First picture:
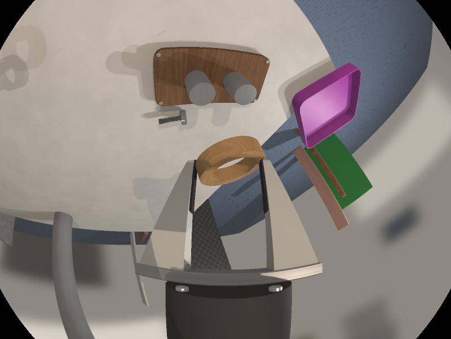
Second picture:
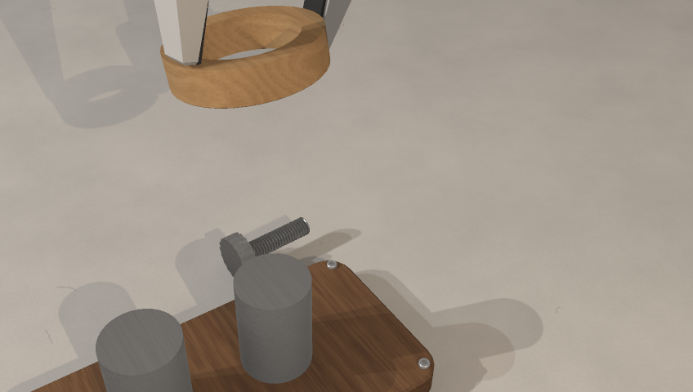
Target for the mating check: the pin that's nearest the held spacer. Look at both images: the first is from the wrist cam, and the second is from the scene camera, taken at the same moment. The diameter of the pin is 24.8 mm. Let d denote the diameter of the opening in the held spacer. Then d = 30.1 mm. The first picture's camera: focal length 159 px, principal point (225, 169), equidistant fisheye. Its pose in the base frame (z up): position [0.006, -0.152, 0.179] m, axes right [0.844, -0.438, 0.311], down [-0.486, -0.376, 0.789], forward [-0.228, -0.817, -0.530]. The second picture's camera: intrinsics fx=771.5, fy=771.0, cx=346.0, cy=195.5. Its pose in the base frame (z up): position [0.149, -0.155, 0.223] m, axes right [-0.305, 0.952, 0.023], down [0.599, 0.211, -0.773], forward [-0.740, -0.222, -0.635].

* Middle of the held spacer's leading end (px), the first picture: (228, 156)
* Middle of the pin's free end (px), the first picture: (202, 94)
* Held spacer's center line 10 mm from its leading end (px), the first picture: (233, 170)
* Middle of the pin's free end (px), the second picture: (272, 280)
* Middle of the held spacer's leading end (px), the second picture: (250, 71)
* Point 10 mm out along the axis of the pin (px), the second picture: (271, 257)
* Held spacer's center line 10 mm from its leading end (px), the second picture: (242, 35)
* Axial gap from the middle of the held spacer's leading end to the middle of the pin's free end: 73 mm
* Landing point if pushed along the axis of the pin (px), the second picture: (263, 272)
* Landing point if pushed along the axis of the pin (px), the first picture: (202, 99)

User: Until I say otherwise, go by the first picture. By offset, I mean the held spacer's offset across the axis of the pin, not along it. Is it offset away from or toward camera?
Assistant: Away

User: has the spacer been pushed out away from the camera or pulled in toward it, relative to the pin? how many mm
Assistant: pushed out away from the camera, 5 mm

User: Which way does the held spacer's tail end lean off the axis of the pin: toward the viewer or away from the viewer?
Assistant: Away

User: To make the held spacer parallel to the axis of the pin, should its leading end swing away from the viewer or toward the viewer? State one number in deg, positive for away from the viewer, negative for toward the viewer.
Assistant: 10

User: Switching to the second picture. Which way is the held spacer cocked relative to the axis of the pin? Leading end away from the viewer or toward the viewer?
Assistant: Toward

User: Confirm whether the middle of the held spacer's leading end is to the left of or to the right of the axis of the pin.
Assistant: Left
